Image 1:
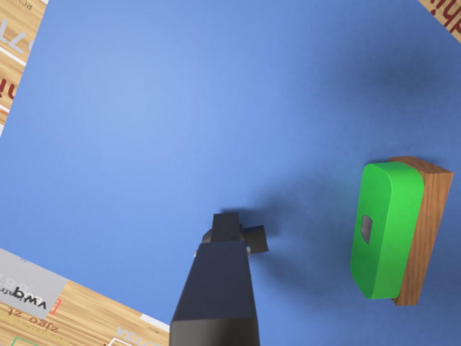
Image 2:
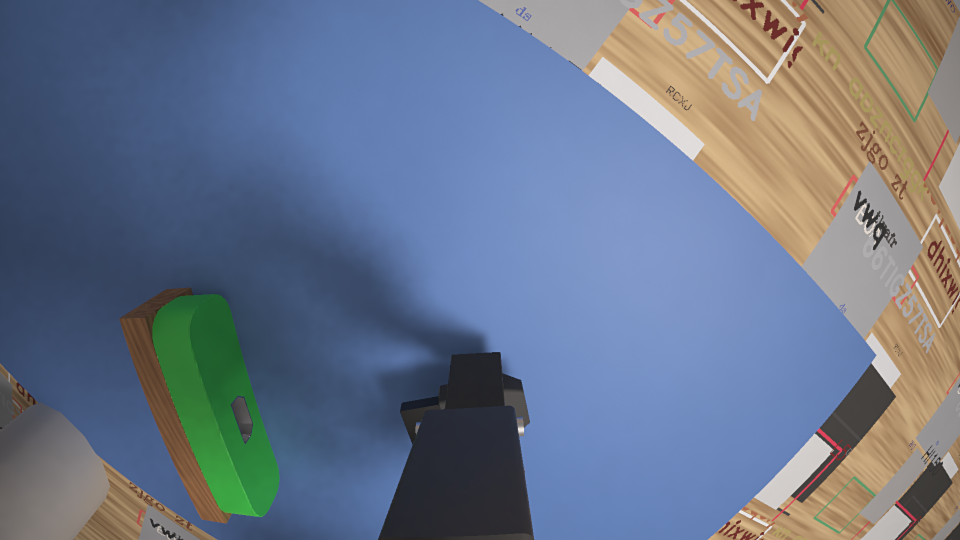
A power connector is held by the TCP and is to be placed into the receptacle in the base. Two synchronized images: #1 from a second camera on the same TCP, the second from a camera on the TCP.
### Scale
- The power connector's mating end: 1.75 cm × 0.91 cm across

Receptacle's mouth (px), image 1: (366, 228)
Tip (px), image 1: (265, 236)
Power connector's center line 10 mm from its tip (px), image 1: (251, 238)
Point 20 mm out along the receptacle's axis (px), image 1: (336, 230)
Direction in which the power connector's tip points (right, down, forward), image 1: [0.98, -0.20, -0.09]
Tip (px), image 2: (408, 423)
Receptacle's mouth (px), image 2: (243, 417)
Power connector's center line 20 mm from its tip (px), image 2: (462, 413)
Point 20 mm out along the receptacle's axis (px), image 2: (286, 419)
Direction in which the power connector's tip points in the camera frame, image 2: [-0.98, 0.21, 0.04]
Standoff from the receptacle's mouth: 68.8 mm
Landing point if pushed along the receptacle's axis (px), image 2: (240, 421)
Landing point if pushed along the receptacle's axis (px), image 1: (368, 230)

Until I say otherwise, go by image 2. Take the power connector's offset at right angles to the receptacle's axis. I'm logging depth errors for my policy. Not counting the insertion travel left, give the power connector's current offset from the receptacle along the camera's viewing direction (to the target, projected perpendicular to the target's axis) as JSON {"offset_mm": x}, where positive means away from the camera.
{"offset_mm": -2.1}

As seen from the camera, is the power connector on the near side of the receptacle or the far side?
near

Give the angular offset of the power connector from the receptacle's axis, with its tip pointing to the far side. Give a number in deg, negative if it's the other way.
4

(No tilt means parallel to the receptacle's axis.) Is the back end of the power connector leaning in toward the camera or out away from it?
toward
